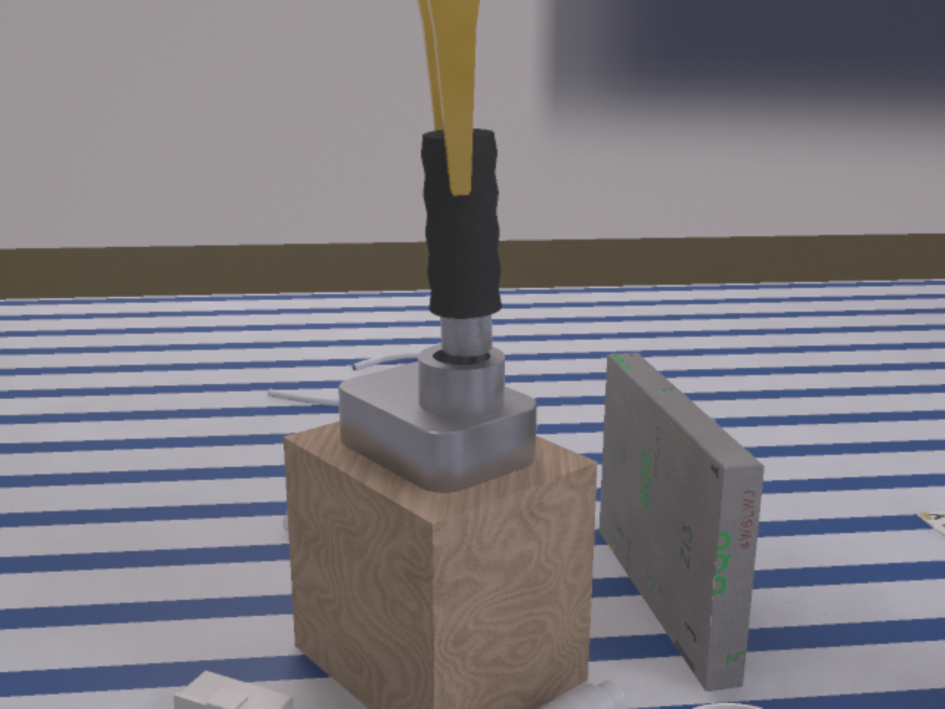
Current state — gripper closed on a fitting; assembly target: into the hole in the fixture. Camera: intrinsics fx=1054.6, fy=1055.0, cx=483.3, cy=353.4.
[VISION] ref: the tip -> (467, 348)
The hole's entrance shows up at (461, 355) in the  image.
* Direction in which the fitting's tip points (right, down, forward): [0.03, 0.94, 0.34]

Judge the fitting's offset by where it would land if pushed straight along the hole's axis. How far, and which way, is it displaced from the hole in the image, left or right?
1.9 mm right

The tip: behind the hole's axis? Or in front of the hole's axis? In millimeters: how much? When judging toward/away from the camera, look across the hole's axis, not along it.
0.3 mm behind
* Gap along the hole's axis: 2.5 mm

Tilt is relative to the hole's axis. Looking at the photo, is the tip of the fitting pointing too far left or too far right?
It's pointing too far right.

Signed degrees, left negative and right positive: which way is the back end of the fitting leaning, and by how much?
-2°

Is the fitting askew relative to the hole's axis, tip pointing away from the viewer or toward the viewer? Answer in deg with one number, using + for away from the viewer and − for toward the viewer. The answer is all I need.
1
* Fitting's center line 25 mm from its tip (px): (464, 279)
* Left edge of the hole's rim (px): (432, 355)
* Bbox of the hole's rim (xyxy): [432, 346, 490, 365]
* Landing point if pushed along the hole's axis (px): (467, 355)
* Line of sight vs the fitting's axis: 71°
